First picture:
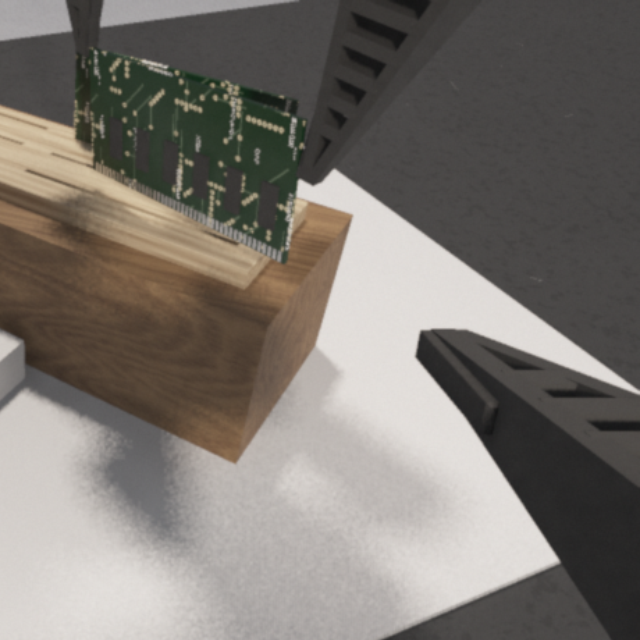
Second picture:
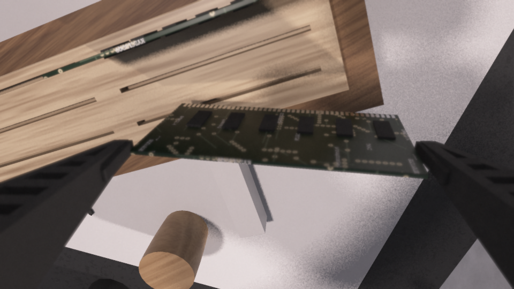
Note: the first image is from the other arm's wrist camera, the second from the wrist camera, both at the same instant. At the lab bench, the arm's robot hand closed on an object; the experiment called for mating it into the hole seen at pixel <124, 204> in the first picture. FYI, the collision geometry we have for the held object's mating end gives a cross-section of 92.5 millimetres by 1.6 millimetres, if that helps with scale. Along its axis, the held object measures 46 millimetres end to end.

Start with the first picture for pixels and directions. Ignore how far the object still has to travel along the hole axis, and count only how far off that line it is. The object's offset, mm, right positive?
19.7 mm
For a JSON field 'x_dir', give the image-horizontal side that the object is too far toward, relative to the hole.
right
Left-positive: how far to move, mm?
19.7 mm
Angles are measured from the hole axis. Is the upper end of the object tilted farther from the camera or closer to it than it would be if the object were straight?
farther
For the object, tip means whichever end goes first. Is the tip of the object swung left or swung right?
It's swung right.
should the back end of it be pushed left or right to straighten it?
right
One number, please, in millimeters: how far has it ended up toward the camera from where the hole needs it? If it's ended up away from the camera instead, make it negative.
+21.1 mm
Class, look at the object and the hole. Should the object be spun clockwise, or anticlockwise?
anticlockwise
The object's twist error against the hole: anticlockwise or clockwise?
The twist error is clockwise.
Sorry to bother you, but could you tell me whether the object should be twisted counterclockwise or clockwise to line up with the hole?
Counterclockwise
